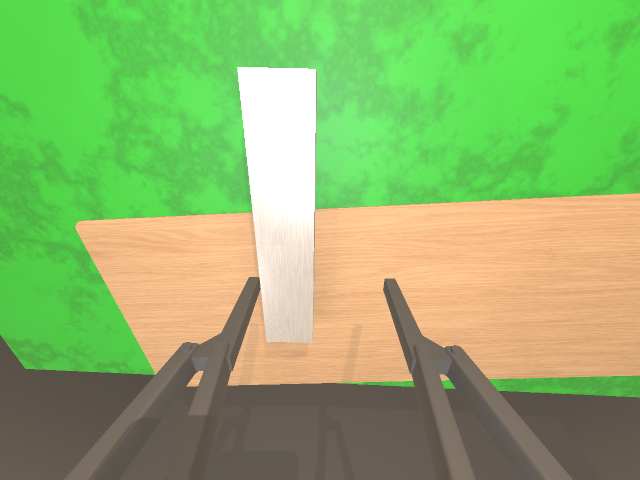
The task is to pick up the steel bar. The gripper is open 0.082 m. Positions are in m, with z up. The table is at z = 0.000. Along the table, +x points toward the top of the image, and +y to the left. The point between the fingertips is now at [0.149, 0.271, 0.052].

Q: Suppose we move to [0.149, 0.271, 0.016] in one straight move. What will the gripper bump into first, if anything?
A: The steel bar

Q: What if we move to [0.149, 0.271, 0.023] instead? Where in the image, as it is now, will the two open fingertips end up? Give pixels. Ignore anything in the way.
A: [268, 259] and [376, 260]

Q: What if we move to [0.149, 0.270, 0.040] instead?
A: [264, 272] and [381, 273]
